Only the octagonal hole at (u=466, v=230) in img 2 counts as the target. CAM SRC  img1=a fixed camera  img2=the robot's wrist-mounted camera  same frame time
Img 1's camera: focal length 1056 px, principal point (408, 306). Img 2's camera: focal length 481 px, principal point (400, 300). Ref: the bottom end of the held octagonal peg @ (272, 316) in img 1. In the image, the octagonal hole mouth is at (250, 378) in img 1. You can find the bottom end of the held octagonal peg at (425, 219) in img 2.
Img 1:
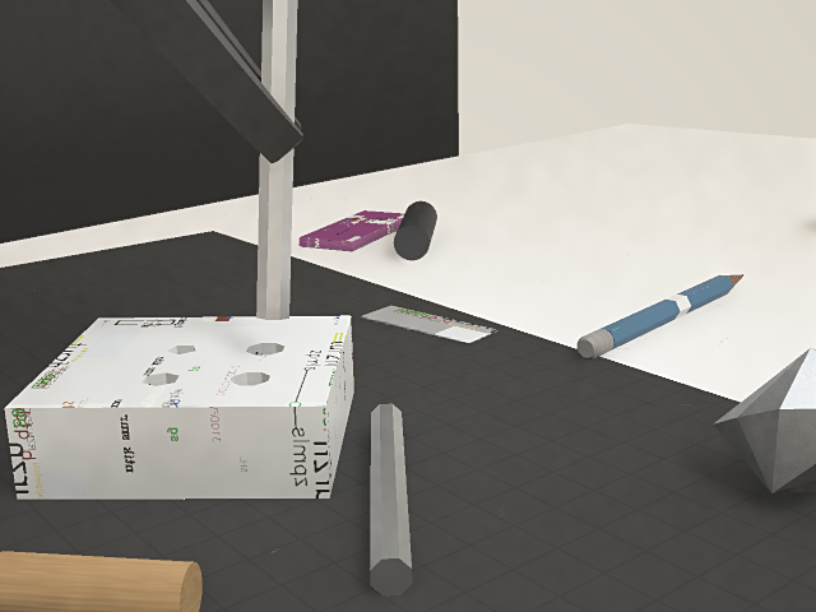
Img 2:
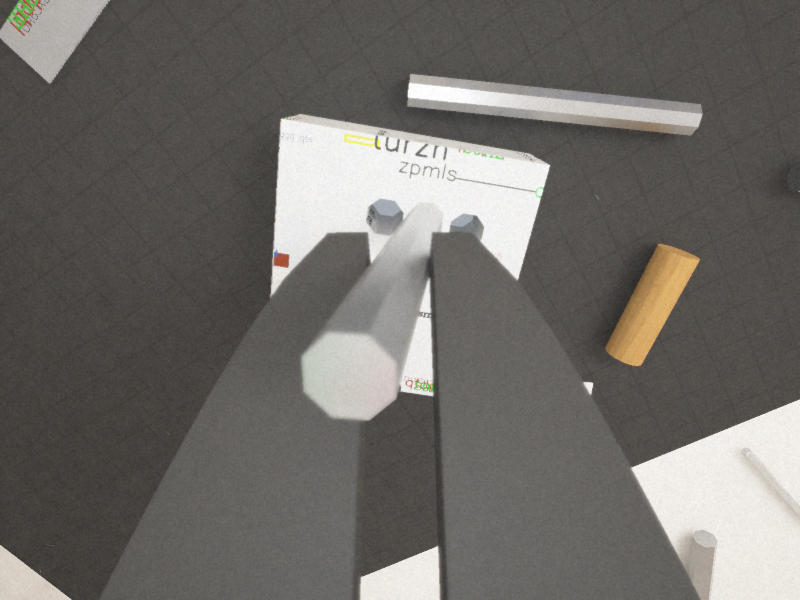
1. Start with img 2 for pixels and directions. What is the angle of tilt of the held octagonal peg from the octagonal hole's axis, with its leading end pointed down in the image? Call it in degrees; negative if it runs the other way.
5
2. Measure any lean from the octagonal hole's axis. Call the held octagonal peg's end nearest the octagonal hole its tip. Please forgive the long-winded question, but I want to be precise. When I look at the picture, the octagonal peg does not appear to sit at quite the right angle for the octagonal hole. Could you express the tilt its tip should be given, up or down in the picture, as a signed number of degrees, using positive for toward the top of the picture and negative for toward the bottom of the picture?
+5°
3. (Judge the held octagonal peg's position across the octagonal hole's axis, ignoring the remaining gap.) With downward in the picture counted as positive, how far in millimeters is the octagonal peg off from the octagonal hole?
-6 mm
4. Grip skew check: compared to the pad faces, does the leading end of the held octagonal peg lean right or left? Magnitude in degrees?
8° right
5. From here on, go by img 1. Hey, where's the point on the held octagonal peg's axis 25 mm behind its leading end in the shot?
(275, 221)
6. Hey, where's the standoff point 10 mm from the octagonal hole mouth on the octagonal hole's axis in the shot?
(248, 341)
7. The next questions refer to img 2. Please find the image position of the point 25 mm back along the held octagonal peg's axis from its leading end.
(415, 240)
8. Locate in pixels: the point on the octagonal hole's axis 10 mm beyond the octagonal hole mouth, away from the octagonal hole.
(470, 241)
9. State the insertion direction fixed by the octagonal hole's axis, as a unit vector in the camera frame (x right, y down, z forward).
[0.03, -0.40, 0.91]
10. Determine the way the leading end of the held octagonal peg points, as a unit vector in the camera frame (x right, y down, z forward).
[0.13, -0.33, 0.94]
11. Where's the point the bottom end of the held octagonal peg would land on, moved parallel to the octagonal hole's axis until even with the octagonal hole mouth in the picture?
(424, 208)
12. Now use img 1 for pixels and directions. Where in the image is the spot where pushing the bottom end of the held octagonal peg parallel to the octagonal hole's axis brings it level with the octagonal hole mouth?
(275, 361)
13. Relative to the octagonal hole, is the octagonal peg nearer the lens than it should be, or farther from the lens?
Farther
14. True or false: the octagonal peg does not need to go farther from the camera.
True
